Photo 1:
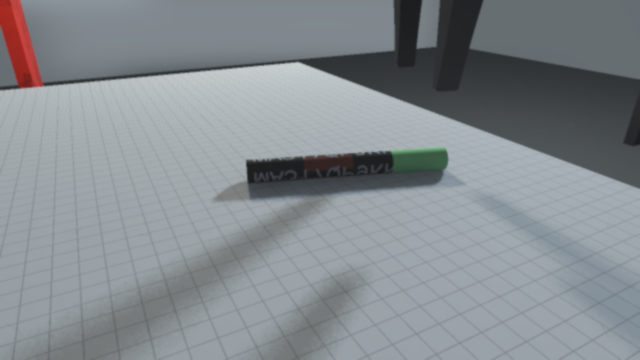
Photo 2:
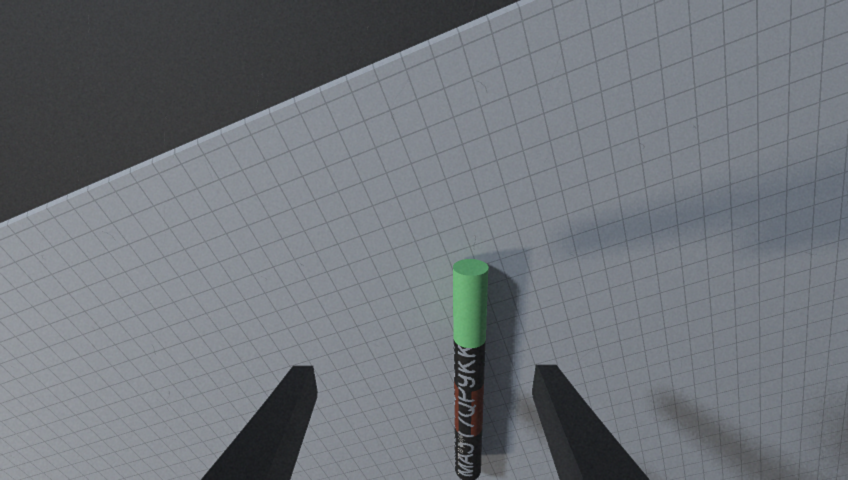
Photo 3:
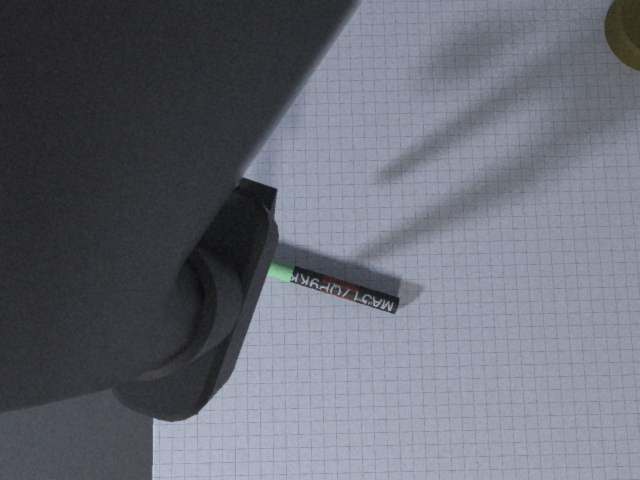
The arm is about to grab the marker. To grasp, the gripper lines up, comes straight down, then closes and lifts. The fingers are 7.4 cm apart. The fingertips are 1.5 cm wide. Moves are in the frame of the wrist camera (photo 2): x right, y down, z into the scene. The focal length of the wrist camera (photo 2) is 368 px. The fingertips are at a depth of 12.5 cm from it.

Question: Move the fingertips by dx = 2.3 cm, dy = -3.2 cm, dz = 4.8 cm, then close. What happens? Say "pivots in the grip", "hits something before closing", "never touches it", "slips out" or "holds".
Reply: holds

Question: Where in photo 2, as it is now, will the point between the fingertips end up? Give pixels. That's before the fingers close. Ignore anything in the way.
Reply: (473, 272)

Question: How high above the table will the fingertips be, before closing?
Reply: 0.6 cm

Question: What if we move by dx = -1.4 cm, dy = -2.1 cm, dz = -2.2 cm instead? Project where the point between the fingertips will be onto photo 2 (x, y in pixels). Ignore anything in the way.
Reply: (376, 331)

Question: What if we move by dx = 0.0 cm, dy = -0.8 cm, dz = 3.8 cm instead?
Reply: (424, 327)

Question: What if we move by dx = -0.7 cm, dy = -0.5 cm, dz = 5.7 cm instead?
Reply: (409, 325)

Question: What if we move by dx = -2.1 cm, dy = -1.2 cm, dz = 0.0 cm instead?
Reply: (362, 341)

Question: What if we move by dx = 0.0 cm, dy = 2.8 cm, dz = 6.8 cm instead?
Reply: (423, 382)

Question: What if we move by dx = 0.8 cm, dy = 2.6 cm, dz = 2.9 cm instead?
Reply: (442, 414)

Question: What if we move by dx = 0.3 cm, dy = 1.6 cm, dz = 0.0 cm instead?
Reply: (433, 427)

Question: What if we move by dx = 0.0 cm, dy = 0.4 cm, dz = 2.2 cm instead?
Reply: (424, 367)
